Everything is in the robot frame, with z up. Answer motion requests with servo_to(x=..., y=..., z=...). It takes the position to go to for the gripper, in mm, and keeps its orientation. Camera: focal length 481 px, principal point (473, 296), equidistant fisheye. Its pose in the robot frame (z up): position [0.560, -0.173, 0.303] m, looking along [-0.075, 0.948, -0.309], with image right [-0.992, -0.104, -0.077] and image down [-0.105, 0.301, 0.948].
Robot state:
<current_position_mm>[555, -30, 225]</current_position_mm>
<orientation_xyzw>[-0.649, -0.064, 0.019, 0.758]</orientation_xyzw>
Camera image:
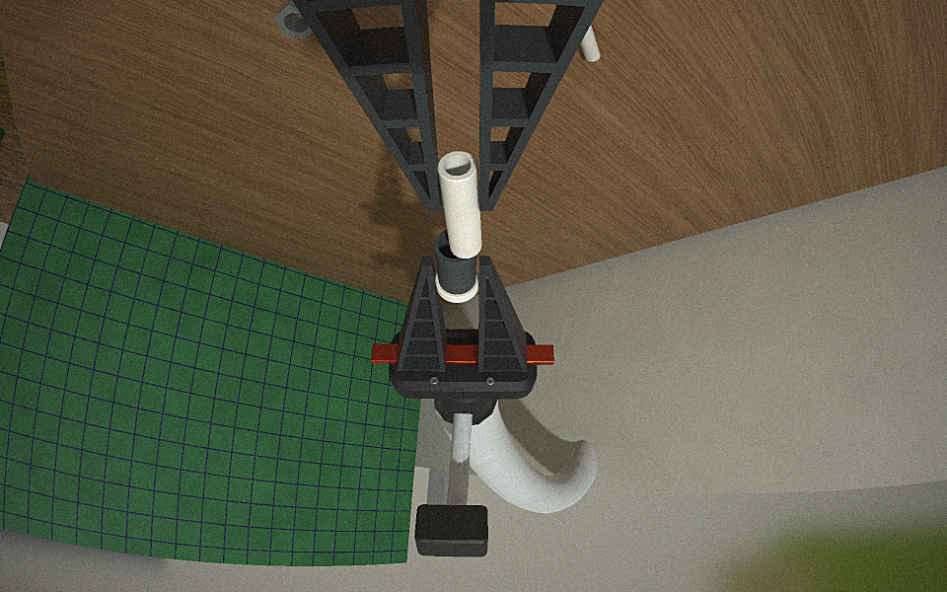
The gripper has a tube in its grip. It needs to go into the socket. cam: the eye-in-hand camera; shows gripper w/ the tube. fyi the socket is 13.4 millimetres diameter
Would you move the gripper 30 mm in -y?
servo_to(x=555, y=-60, z=225)

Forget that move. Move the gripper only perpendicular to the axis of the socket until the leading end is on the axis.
servo_to(x=559, y=-29, z=223)
